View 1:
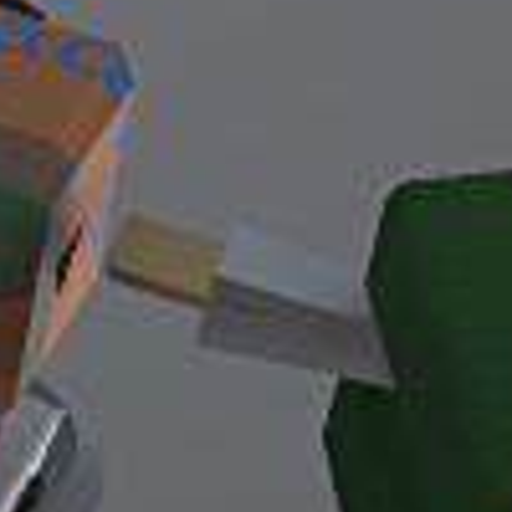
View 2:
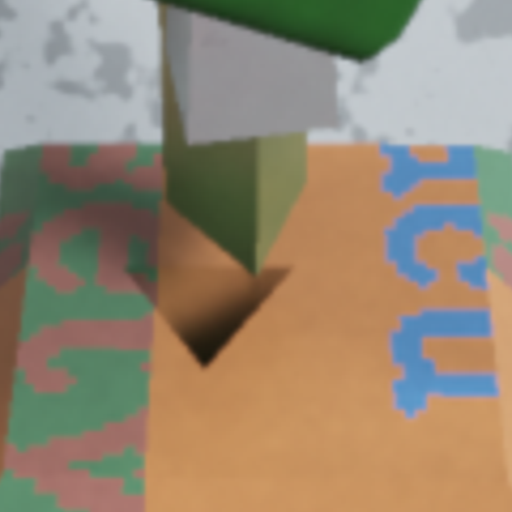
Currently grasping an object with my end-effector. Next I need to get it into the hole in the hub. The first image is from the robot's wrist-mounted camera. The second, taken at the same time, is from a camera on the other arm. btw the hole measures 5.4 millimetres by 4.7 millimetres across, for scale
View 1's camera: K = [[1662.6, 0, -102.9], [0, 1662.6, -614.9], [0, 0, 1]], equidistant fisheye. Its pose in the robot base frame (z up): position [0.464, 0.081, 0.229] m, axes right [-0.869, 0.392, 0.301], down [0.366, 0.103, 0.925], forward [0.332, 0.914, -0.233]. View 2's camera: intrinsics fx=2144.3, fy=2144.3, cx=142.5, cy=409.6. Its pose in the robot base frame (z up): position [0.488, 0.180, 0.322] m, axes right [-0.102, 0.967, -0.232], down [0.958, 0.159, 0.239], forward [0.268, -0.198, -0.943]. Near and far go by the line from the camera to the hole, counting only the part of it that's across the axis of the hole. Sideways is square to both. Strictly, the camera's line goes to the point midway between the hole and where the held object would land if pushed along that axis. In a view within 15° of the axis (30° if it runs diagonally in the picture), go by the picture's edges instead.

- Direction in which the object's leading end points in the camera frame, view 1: [-0.90, -0.20, 0.40]
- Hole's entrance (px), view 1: (66, 261)

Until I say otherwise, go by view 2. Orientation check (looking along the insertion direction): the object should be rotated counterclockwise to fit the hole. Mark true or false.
False

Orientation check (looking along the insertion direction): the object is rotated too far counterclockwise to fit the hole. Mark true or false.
True

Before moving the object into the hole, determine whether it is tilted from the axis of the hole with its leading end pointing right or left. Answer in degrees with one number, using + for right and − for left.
0

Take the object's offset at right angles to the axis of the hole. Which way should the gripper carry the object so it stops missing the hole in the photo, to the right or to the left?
It should carry it to the left.

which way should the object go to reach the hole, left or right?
left
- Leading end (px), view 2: (242, 223)

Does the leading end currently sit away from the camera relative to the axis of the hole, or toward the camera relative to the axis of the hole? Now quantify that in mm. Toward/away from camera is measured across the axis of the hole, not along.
Away, 0.9 mm

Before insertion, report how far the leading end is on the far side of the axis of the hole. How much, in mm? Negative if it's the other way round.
0.9
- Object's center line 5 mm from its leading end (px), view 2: (243, 94)
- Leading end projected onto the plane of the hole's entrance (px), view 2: (242, 280)
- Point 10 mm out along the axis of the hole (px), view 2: (203, 31)
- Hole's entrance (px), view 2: (206, 300)
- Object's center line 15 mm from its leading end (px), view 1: (361, 328)
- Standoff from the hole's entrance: 2.3 mm
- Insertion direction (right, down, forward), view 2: [0.03, 0.70, 0.71]
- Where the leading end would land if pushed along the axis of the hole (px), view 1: (75, 240)
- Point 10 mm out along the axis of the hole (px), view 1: (232, 310)
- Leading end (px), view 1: (113, 251)

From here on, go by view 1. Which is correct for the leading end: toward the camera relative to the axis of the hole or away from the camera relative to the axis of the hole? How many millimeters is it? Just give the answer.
Away, 0.3 mm
